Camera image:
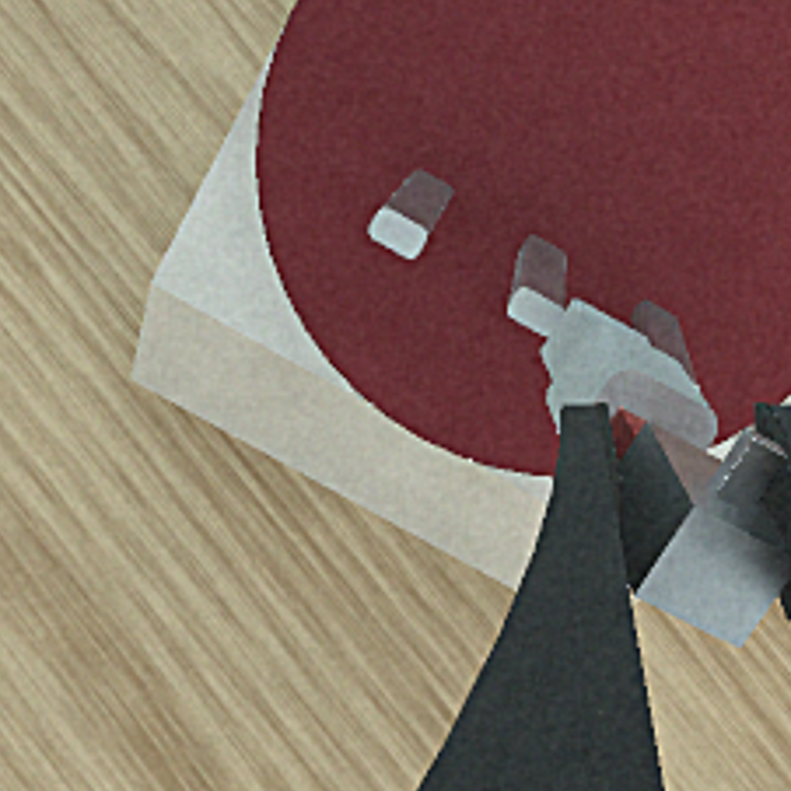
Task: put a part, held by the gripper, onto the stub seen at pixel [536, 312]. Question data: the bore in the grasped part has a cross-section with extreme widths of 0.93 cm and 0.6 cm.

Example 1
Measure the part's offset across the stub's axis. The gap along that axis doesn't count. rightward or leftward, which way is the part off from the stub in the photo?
rightward
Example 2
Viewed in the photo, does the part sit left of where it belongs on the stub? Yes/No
No
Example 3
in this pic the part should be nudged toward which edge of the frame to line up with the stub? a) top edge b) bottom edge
a
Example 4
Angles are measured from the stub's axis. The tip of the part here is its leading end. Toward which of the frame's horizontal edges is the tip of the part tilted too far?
Toward the top edge
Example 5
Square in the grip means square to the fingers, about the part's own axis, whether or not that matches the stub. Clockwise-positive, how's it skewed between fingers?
+32°
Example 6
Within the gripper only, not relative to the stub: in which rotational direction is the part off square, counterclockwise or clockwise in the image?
Clockwise
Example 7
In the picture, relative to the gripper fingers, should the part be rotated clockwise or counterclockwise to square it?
It should be rotated counterclockwise.
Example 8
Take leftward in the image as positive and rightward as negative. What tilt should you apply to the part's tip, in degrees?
-9°
